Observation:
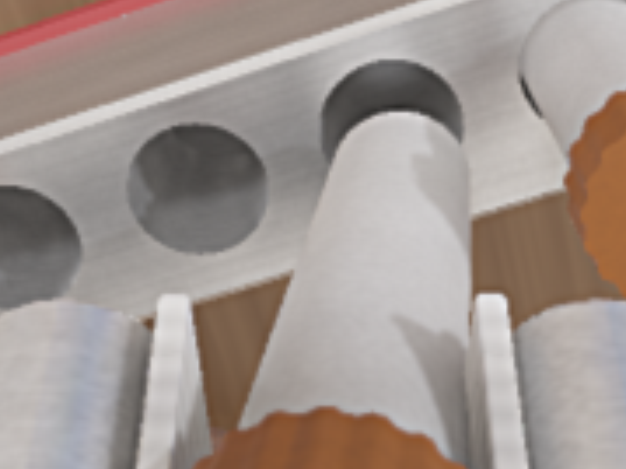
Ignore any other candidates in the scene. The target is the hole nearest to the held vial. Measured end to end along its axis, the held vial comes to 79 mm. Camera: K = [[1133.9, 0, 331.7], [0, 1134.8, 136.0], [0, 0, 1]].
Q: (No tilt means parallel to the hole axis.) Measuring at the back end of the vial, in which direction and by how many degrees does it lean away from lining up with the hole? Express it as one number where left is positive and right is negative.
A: +6°
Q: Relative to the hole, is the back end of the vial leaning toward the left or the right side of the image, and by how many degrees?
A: Toward the left side, 6 degrees
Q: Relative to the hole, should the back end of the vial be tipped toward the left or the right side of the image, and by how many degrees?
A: Toward the right side, 6 degrees
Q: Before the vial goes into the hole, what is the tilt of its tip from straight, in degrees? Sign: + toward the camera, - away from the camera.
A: -4°
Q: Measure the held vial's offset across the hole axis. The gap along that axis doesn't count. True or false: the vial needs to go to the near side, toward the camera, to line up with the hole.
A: True
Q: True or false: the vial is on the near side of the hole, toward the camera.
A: False
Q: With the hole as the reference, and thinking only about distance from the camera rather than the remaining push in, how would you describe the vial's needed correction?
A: Closer to the camera
